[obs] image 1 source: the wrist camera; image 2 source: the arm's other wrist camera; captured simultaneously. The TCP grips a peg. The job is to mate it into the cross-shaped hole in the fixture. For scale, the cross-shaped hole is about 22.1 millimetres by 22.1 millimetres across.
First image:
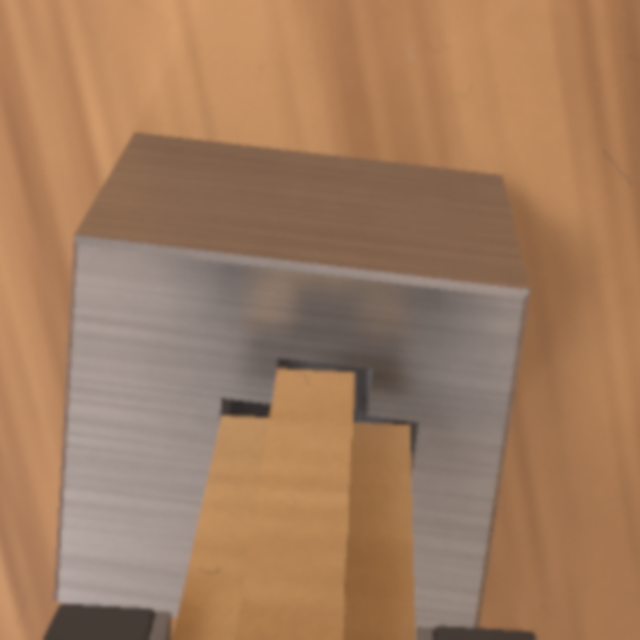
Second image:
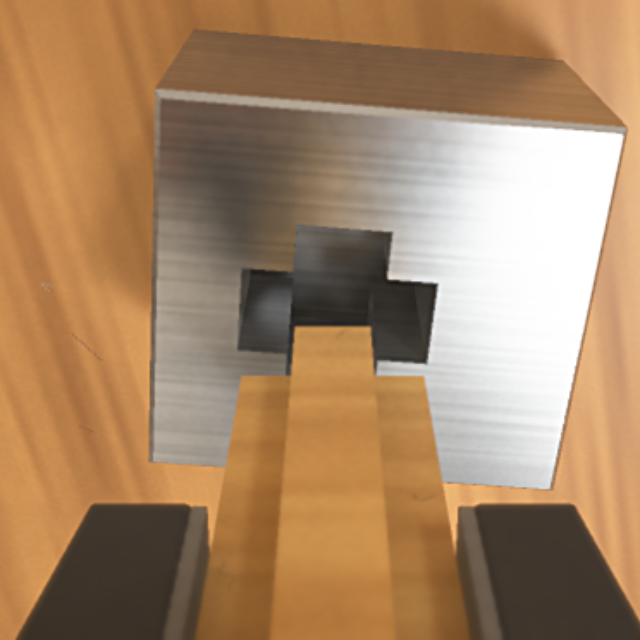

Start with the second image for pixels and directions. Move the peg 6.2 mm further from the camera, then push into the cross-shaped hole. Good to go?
Not yet. That move goes the wrong way. Roll the peg 5 degrees clockwise, as seen from its back end. Move the peg 6.2 mm nearer to the camera. Then guide it straight in.
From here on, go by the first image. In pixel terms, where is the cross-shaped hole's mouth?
(315, 451)
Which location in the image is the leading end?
(315, 450)
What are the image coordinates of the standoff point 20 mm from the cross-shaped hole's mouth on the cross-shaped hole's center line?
(302, 584)
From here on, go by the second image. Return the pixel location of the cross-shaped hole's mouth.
(336, 317)
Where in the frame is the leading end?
(332, 404)
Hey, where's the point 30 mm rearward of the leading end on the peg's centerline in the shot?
(332, 606)
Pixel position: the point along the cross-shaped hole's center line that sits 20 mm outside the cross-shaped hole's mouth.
(337, 417)
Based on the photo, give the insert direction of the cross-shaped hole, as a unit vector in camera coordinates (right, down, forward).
[0.00, -0.37, 0.93]
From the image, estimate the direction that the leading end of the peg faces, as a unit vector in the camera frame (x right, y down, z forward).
[0.00, -0.34, 0.94]
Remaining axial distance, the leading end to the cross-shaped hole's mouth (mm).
8.4 mm
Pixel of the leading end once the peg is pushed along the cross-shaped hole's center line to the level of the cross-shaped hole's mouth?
(332, 364)
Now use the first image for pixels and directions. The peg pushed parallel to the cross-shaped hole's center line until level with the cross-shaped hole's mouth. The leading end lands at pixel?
(319, 402)
